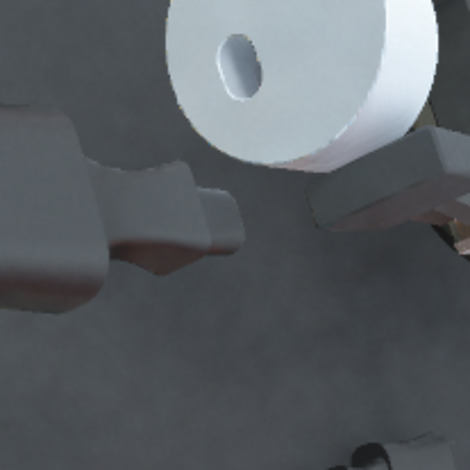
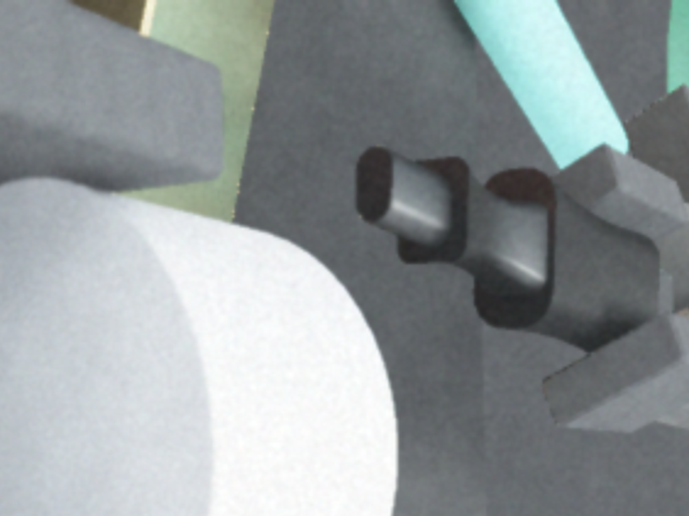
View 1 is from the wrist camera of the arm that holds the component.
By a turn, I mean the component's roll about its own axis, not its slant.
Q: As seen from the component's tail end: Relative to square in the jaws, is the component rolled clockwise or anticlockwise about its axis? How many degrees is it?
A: 24 degrees anticlockwise

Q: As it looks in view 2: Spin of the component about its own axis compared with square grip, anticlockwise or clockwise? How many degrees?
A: 24 degrees clockwise

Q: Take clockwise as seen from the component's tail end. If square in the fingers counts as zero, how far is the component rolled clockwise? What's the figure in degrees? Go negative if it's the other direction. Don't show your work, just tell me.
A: -24

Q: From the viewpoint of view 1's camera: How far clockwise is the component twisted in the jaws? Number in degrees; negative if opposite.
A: -24
